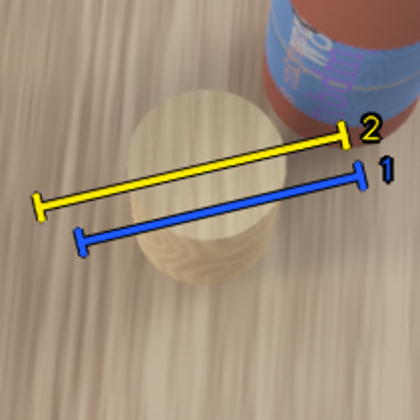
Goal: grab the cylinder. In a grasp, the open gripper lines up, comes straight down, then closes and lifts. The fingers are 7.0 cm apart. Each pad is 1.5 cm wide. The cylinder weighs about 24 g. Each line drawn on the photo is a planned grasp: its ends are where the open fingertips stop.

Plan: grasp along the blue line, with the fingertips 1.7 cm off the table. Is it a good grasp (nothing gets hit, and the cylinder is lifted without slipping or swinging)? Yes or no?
Yes
